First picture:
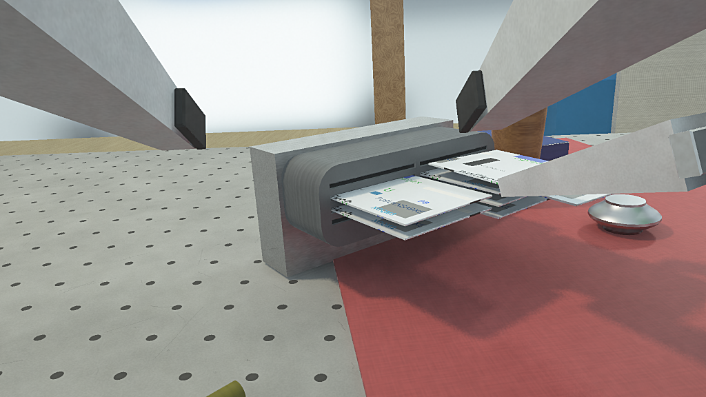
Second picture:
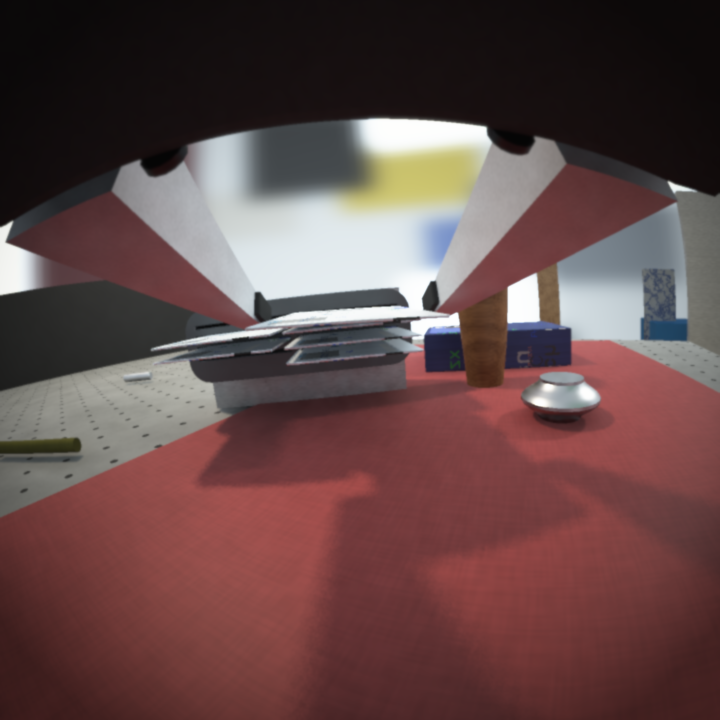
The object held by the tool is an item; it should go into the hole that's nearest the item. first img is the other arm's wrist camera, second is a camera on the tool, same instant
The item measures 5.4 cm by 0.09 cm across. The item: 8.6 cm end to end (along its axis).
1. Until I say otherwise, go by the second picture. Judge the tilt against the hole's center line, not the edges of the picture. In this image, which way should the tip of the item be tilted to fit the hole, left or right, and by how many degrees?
Left, 2 degrees
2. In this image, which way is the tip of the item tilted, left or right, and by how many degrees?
Right, 2 degrees
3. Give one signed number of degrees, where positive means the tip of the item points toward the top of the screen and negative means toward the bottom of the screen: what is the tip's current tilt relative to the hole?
2
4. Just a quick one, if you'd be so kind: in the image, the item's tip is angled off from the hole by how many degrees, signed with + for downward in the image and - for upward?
-2°
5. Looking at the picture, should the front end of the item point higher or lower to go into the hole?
lower
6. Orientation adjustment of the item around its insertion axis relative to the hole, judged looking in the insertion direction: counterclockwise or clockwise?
counterclockwise
